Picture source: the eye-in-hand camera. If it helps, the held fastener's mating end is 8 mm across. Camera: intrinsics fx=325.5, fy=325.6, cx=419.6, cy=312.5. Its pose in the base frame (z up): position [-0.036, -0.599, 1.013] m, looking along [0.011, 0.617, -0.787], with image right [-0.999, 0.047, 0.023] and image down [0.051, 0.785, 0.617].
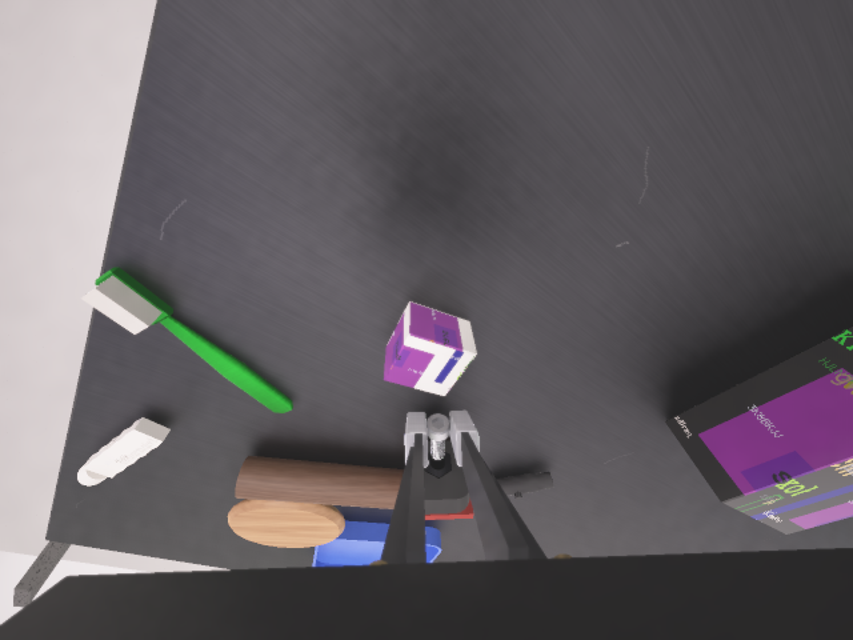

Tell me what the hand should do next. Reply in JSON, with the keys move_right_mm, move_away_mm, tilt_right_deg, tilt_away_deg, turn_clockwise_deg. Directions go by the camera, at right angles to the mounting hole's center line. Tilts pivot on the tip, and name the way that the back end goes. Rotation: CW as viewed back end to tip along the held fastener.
{"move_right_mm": 0.2, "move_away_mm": 0.0, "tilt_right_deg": 0, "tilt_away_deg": 0, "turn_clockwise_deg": 0}
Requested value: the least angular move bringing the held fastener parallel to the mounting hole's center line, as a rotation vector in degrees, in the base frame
[0, 0, 0]
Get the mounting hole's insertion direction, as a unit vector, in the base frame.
[0.02, 1.00, 0.00]
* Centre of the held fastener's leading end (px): (437, 453)
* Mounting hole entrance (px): (437, 462)
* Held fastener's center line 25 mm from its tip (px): (438, 428)
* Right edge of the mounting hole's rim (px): (445, 462)
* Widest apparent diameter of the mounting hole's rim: 16 px
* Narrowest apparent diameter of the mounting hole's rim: 15 px
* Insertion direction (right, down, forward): [0.02, 0.79, 0.62]
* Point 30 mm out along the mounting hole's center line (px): (438, 433)
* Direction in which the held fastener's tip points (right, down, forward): [0.02, 0.79, 0.62]
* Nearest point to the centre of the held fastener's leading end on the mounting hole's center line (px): (438, 453)
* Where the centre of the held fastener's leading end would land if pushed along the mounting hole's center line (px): (437, 461)
